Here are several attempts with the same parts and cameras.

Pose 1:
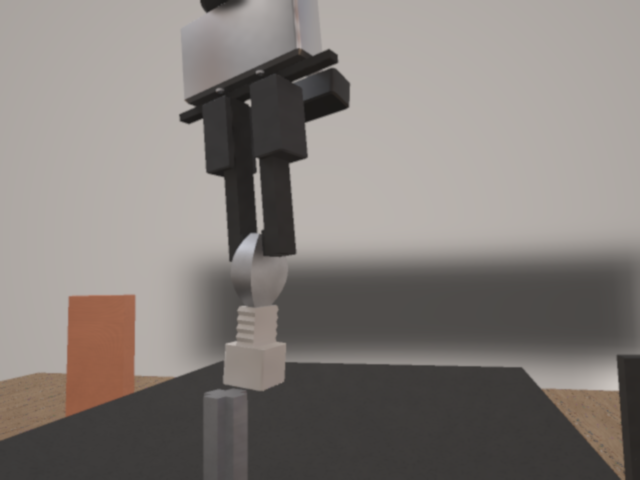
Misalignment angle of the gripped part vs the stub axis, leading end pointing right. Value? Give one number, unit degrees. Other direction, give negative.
-4
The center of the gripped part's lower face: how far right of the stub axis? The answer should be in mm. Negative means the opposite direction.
+16.4
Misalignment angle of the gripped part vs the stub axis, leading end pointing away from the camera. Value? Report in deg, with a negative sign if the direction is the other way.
+4

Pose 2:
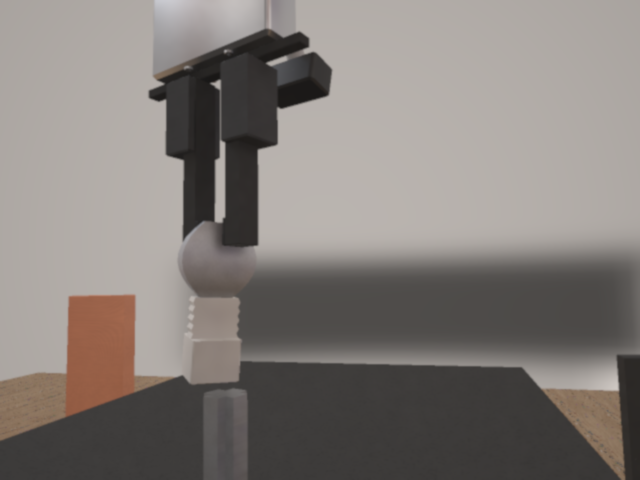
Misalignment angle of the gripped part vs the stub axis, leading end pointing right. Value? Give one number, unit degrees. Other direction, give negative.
-4
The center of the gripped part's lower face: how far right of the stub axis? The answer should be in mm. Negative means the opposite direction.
-8.9
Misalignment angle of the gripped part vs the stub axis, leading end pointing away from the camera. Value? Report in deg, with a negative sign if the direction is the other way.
+4

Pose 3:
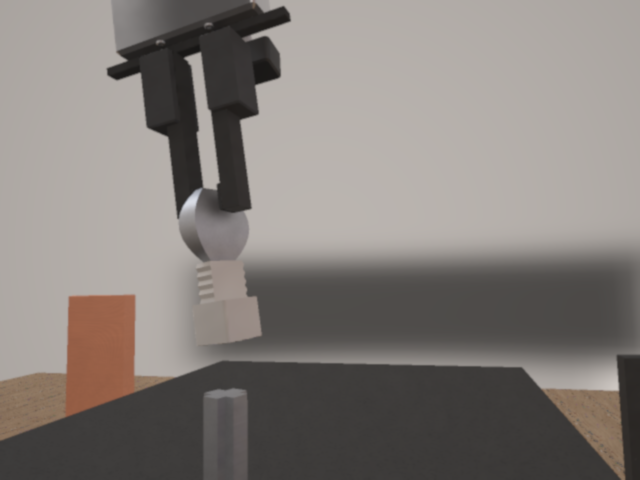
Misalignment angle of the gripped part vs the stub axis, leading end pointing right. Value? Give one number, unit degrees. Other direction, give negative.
+7
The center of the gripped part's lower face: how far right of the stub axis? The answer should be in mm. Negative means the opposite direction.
+2.3
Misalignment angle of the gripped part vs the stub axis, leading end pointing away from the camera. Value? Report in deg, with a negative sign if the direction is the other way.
-3

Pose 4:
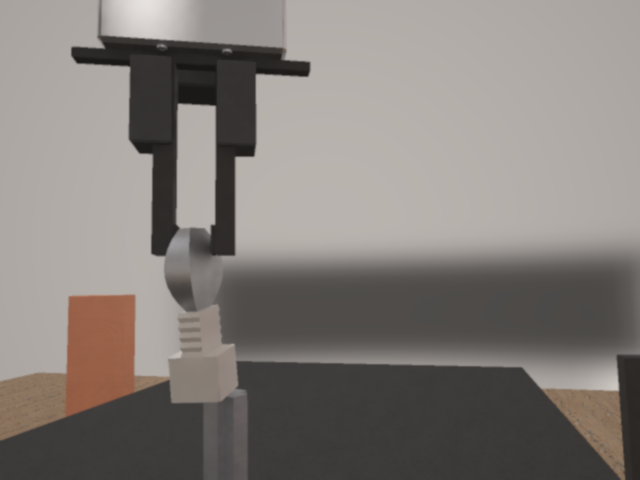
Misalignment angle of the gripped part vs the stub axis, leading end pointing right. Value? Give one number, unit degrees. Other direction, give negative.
+5
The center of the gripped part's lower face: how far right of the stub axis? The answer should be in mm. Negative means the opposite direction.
-10.4
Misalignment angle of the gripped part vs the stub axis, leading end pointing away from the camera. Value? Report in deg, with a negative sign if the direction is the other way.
+4

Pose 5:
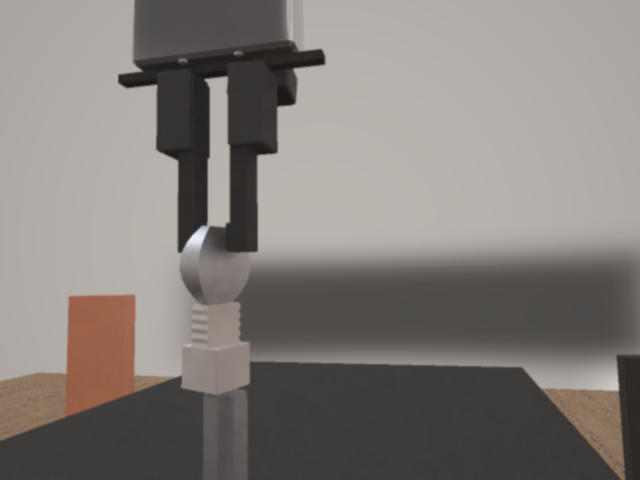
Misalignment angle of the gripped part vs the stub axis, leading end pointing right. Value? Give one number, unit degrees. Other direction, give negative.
-1
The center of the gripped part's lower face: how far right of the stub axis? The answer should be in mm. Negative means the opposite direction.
-5.2
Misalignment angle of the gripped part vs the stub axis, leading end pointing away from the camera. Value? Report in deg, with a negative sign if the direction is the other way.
+3

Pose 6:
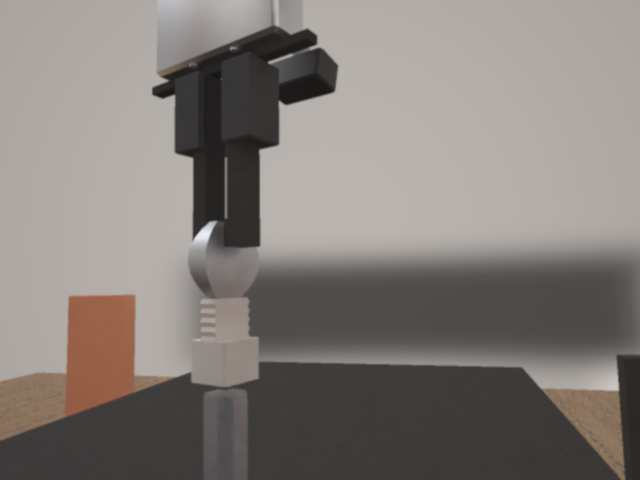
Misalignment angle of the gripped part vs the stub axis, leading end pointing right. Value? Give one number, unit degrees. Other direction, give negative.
0
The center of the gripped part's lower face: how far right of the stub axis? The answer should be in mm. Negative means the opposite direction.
0.0
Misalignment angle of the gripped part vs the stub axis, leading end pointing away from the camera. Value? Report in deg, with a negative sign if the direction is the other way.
0

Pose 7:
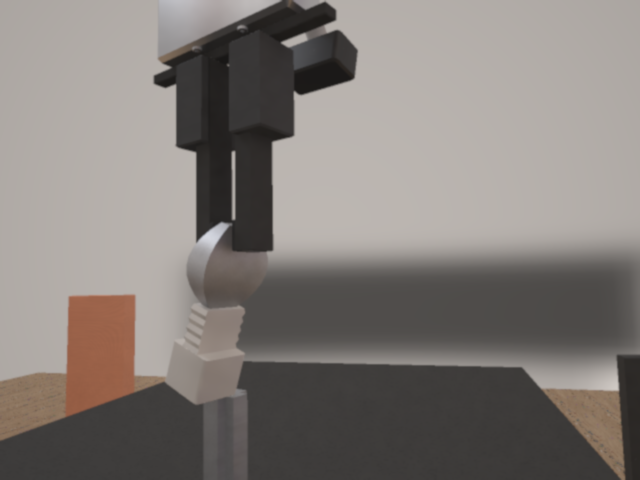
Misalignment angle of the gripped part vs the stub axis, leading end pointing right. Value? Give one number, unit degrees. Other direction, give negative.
-13
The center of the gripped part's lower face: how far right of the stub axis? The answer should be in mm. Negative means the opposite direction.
-13.4
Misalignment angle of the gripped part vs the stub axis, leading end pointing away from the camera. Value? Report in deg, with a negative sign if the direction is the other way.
+15

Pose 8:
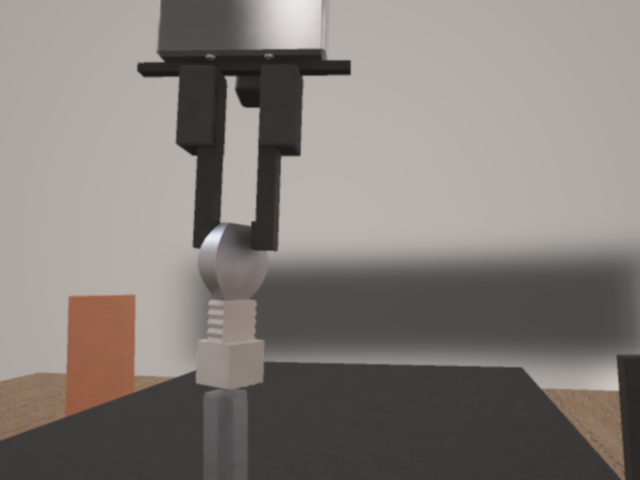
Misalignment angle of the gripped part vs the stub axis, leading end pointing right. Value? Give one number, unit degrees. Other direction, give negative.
-3
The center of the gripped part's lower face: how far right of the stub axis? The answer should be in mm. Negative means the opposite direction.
+2.3
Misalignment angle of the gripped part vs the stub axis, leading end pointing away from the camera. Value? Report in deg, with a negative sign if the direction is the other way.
+1
